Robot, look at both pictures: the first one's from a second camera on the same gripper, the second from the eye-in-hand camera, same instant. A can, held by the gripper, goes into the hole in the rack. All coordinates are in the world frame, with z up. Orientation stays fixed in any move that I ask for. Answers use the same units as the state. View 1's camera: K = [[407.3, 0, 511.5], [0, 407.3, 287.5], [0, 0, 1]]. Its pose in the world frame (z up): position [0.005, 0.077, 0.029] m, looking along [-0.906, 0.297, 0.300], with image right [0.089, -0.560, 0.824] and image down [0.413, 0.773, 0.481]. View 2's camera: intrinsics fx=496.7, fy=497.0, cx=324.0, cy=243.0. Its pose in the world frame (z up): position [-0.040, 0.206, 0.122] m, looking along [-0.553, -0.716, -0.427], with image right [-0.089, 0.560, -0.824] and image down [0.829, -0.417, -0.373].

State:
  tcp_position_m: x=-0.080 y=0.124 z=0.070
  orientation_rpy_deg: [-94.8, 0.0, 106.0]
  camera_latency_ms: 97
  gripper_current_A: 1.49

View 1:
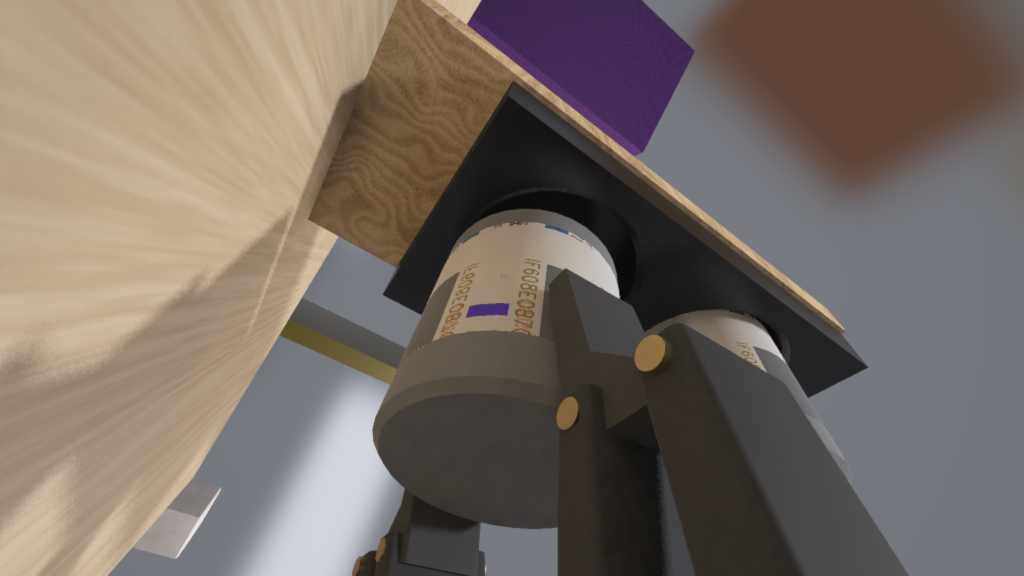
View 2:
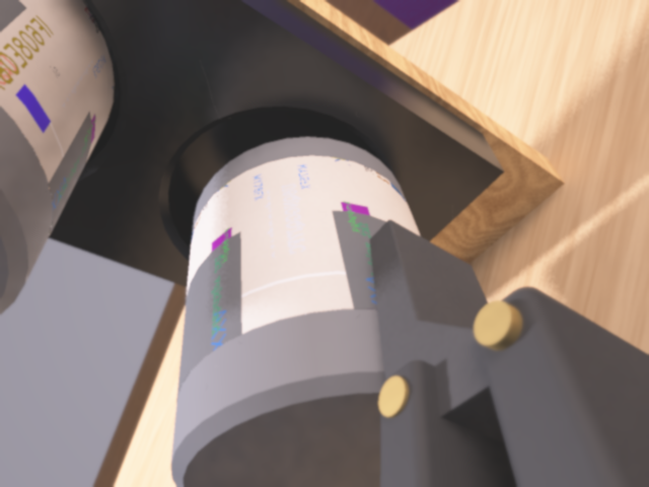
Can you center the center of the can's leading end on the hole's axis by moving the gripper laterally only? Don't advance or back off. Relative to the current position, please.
x=0.001 y=-0.003 z=0.004
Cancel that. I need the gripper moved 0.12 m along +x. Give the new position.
x=0.040 y=0.124 z=0.070
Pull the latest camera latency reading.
97 ms
